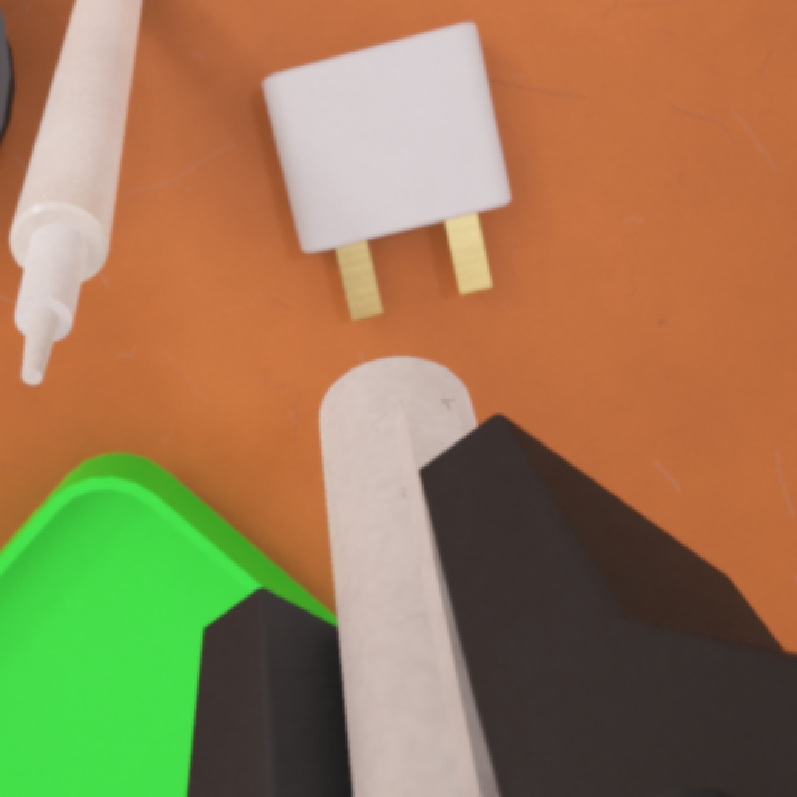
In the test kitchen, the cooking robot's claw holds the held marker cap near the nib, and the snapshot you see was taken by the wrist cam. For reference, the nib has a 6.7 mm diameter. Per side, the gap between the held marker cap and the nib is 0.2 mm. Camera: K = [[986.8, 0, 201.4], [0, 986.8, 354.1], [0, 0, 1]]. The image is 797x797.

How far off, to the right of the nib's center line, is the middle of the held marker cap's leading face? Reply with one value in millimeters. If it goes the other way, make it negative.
29.6

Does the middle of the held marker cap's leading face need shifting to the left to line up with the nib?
yes

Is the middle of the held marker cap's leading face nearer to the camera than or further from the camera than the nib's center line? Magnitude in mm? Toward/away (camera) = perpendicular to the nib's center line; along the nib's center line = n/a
nearer, 17.2 mm

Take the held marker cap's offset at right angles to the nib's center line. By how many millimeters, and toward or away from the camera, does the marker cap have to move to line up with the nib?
17.2 mm away from the camera.

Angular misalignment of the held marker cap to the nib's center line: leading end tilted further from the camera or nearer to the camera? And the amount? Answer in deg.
further, 1.2°

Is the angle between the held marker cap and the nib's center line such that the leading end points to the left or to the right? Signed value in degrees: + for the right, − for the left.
1.9

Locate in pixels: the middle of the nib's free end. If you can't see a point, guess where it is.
[31, 376]

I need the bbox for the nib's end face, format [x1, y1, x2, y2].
[21, 369, 42, 384]

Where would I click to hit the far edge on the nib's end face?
[32, 384]

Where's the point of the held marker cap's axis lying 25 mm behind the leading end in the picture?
[454, 743]

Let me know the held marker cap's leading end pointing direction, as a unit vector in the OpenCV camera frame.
[0.03, -0.61, 0.79]

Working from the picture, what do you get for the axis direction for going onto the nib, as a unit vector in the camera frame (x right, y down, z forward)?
[0.00, -0.63, 0.78]

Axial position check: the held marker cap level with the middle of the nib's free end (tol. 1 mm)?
no

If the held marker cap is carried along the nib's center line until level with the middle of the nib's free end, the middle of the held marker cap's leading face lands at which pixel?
[354, 235]

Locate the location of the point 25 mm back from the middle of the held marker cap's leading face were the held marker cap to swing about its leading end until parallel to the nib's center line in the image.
[469, 749]
